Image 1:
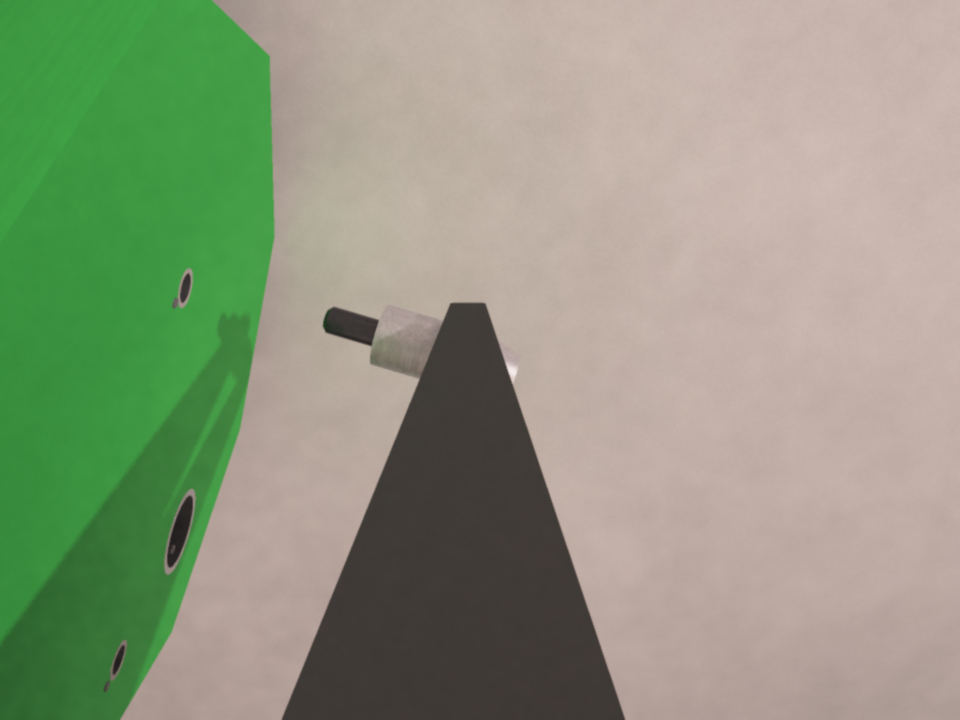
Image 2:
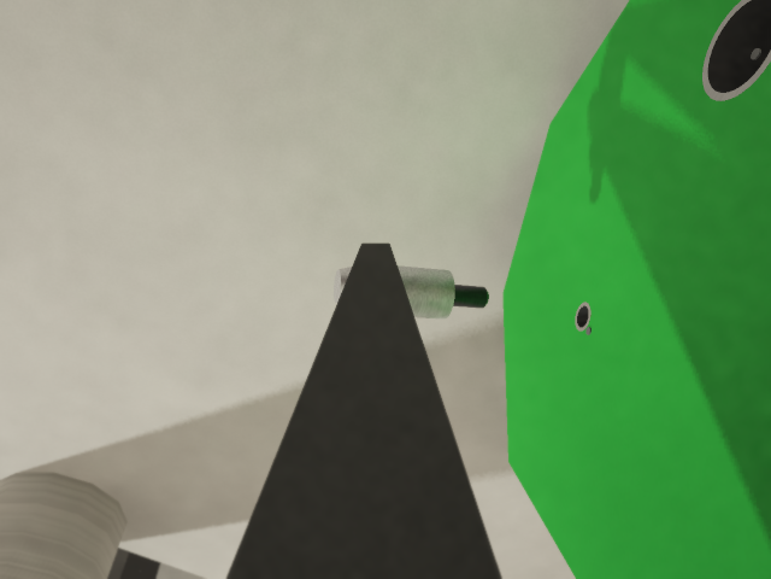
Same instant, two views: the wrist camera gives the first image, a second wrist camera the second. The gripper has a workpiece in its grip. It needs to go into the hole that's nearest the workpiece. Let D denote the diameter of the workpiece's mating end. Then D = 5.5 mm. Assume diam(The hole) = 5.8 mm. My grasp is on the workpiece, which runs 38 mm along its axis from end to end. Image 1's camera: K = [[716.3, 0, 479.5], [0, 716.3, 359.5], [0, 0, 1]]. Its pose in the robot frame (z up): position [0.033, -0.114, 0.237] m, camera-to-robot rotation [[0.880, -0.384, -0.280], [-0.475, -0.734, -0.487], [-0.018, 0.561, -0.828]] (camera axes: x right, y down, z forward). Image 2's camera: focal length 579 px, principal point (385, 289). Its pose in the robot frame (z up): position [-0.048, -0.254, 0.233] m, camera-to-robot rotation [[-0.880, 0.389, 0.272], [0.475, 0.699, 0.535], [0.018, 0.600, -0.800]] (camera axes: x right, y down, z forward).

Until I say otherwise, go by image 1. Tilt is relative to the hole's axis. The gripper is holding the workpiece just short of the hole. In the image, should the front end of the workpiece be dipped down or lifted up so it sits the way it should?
down

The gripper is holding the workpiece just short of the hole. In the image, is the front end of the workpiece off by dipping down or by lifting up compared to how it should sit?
up

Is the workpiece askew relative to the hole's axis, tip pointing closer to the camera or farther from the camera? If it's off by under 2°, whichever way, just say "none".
farther

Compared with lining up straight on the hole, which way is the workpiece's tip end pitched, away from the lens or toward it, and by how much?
Away from the lens, 8°
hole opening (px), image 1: (185, 288)
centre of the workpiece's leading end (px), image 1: (326, 318)
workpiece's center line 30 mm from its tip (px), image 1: (473, 362)
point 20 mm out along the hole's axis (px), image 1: (290, 311)
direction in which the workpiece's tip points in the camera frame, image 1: [-0.96, -0.28, 0.02]
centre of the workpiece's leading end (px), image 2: (485, 297)
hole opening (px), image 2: (582, 316)
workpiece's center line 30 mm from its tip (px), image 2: (371, 288)
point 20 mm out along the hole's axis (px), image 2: (511, 302)
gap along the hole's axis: 27.0 mm
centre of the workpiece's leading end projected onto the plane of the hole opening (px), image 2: (582, 316)
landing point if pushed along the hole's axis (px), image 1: (185, 287)

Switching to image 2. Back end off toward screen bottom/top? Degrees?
Toward screen bottom, 6°
